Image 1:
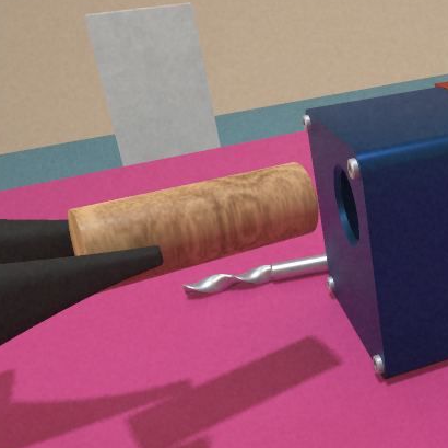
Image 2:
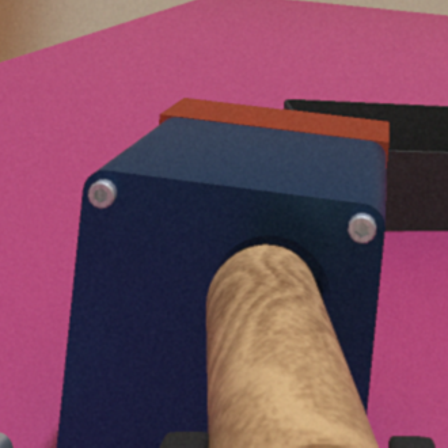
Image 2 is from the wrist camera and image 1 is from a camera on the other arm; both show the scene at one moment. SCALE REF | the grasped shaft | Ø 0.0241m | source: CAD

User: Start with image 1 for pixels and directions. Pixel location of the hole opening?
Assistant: (345, 205)
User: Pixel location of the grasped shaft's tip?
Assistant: (300, 198)
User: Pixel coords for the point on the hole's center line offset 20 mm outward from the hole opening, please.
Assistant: (287, 218)
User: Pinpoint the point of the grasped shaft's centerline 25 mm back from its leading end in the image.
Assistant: (227, 216)
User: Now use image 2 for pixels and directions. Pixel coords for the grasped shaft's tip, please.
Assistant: (262, 301)
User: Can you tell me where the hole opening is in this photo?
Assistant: (270, 296)
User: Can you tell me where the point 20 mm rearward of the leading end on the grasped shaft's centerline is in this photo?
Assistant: (271, 349)
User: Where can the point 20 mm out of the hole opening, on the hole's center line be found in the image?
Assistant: (253, 343)
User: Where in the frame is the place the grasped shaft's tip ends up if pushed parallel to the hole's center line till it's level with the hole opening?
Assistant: (273, 270)
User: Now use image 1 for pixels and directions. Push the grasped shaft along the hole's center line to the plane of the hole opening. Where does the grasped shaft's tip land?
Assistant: (343, 188)
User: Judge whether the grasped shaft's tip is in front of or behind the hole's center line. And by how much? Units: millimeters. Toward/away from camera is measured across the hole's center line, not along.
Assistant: 2.5 mm in front
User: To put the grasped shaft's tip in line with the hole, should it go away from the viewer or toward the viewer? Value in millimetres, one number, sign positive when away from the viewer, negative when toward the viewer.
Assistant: 2.5
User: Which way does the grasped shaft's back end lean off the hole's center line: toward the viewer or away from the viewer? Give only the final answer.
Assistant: Toward
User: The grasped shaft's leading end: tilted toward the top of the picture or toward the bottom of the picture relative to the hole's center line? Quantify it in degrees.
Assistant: 1.8 degrees up
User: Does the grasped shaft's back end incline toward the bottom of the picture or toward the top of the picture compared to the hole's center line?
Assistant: Down
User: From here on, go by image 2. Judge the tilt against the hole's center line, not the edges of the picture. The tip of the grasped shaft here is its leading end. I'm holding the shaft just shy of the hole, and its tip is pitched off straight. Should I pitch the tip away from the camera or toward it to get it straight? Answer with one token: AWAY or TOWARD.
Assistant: TOWARD
